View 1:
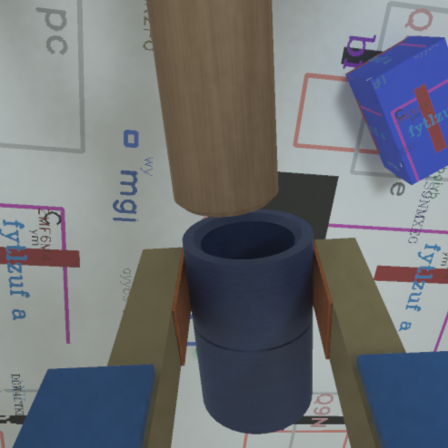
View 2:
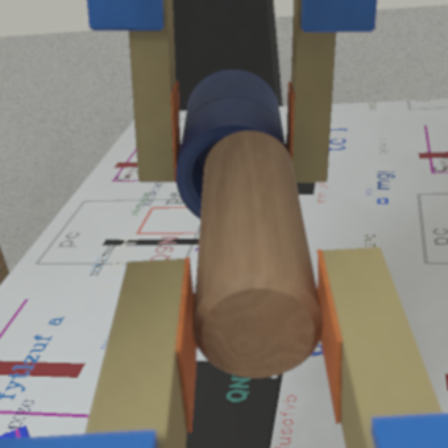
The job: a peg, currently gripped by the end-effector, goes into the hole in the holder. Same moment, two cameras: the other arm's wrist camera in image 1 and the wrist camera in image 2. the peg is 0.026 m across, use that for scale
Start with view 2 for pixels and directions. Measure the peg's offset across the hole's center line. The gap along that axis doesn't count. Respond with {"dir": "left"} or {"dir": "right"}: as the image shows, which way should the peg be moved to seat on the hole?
{"dir": "left"}
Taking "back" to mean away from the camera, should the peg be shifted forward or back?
back
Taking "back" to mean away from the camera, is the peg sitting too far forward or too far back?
too far forward
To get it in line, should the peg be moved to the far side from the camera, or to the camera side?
To the far side from the camera, 10 mm.
